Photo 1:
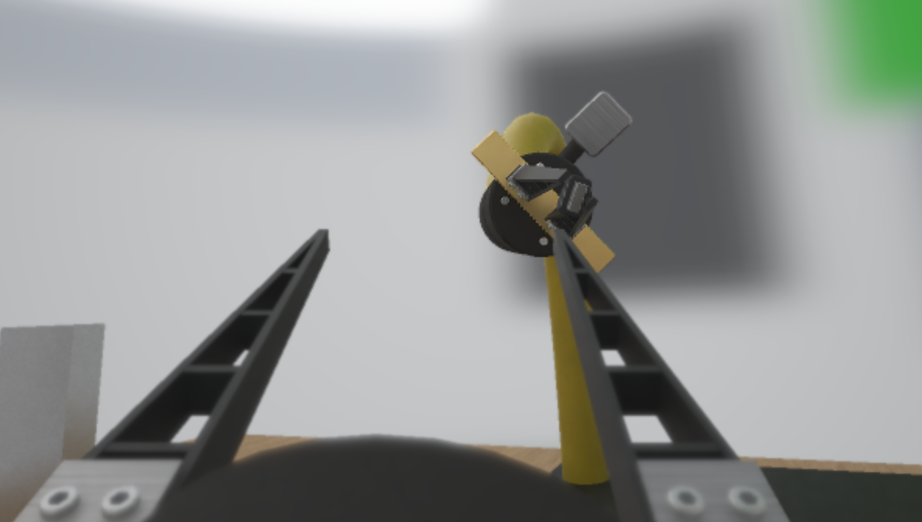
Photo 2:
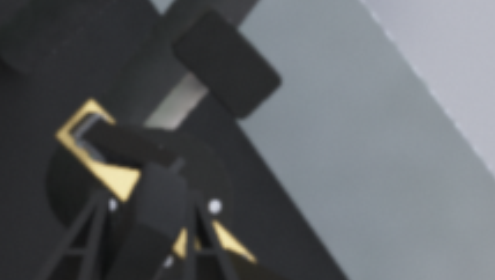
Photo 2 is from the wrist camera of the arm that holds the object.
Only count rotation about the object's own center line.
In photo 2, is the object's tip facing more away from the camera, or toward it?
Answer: Away
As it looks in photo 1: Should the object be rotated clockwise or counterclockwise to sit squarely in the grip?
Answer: Clockwise
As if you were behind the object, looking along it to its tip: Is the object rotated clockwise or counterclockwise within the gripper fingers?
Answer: Clockwise
